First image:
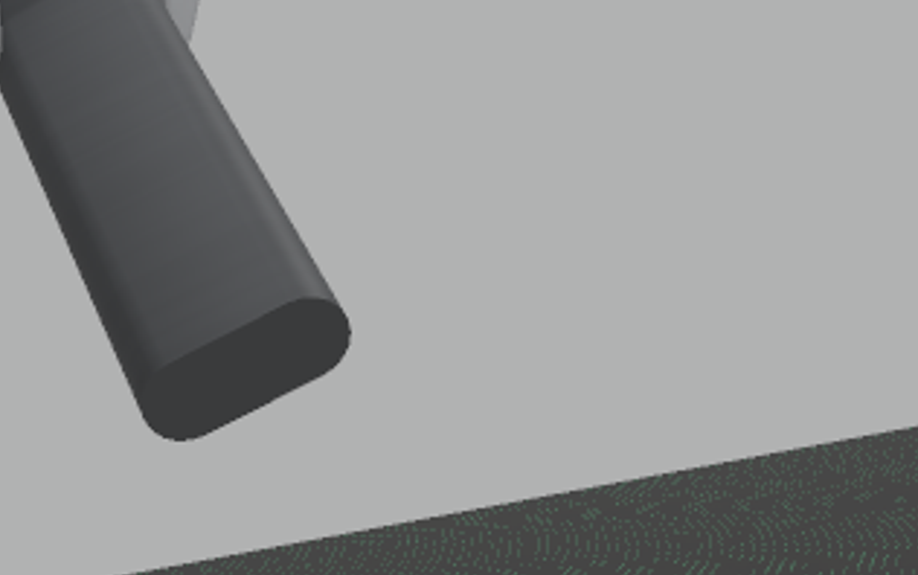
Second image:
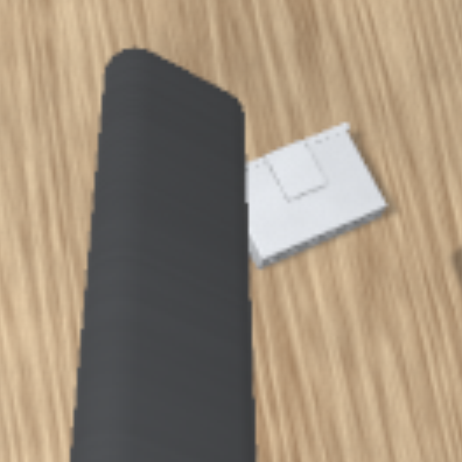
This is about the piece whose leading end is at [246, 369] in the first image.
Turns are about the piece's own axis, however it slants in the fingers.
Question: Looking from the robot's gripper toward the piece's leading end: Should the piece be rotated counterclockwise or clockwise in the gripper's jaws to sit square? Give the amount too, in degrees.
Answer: 30° counterclockwise

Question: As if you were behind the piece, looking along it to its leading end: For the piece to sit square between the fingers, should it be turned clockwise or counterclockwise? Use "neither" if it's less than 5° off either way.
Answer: Counterclockwise

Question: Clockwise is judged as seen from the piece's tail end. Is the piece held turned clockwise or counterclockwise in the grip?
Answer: Clockwise

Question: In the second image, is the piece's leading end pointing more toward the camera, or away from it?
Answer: Away
